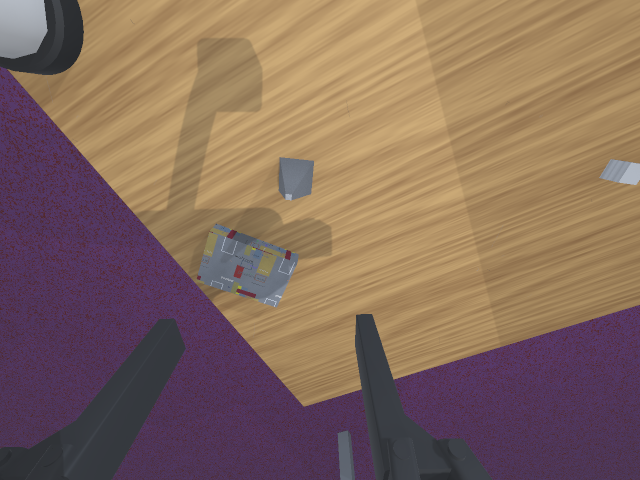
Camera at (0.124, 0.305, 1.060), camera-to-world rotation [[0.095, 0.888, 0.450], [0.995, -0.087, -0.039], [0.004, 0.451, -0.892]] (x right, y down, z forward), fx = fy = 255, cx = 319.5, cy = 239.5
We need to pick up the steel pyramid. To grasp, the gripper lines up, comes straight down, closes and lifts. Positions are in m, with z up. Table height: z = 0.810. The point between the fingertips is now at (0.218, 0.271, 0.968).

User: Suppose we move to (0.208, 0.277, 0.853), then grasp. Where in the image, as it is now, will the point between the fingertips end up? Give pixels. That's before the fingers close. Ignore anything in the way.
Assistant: (296, 221)

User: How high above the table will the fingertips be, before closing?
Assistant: 0.043 m

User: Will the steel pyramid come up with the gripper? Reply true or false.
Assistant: false

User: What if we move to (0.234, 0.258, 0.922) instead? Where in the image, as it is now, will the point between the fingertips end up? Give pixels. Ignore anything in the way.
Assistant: (266, 298)

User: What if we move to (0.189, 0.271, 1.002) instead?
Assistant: (232, 348)
